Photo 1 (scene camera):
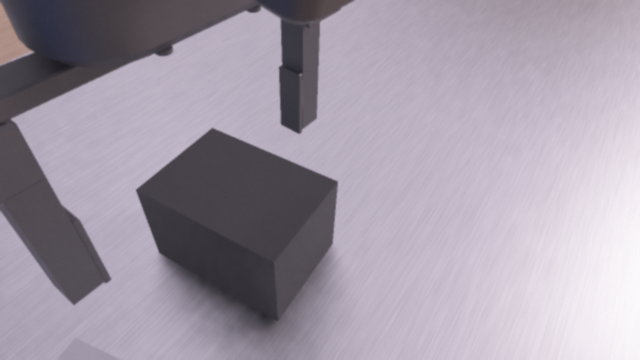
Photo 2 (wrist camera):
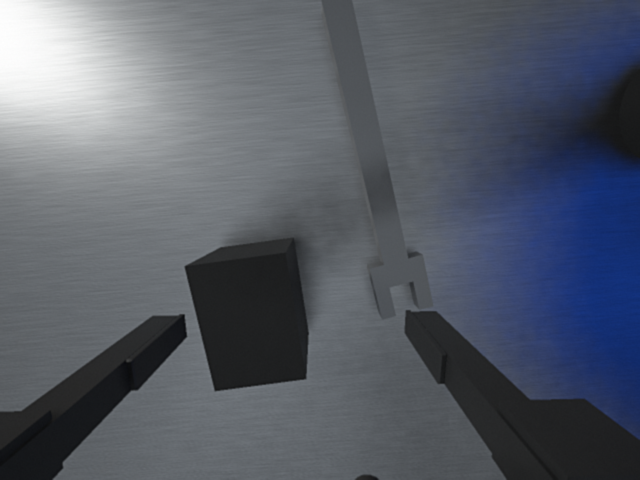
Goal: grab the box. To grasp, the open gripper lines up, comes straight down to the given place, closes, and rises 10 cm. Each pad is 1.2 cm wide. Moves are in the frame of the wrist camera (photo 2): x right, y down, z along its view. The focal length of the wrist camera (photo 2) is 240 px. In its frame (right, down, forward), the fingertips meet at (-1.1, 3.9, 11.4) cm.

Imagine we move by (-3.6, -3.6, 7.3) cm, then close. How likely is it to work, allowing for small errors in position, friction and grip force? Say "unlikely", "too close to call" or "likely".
too close to call
